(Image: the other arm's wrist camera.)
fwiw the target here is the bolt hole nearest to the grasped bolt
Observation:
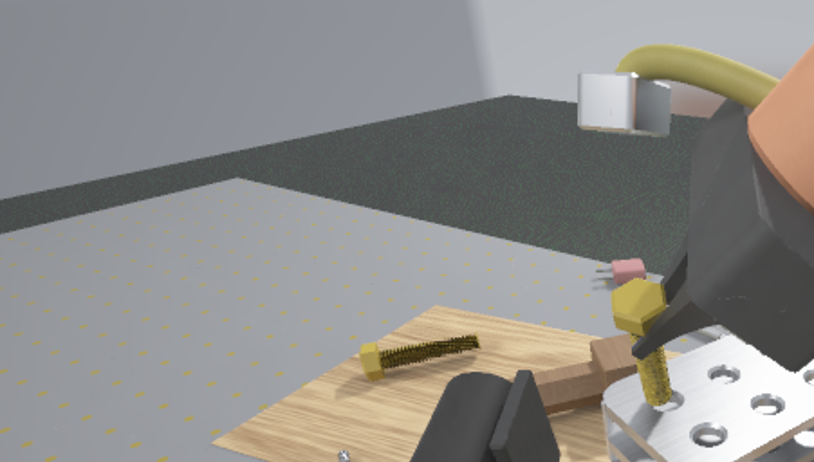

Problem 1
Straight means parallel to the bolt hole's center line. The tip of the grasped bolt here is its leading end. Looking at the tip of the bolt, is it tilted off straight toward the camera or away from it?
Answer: Away

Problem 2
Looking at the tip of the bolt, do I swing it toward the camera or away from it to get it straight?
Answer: Toward

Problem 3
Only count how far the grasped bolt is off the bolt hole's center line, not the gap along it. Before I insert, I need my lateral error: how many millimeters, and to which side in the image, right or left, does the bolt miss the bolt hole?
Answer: 4.4 mm, left

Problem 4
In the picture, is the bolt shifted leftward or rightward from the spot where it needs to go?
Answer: It's shifted leftward.

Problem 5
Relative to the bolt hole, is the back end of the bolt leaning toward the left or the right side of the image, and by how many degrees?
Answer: Toward the left side, 4 degrees
